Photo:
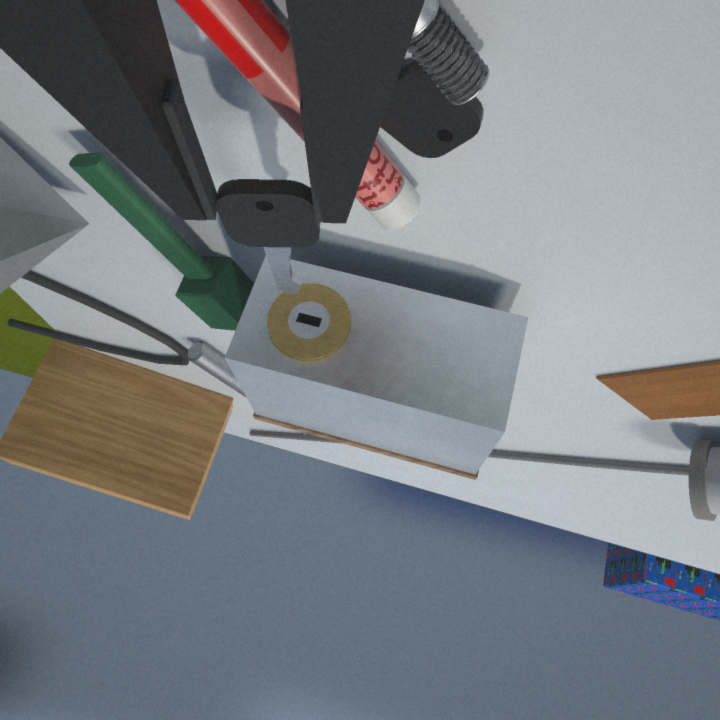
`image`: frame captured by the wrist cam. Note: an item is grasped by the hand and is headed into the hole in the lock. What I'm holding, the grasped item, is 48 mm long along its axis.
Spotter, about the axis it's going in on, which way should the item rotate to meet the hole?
Clockwise

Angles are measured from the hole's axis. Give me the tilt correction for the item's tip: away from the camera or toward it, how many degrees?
Toward the camera, 2°

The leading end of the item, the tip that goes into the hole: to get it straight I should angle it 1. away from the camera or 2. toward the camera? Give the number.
2

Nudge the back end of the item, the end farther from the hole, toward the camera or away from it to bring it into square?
Away from it

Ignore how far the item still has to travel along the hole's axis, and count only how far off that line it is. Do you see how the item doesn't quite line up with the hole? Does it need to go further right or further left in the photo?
It needs to go further right.

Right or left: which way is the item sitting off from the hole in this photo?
left
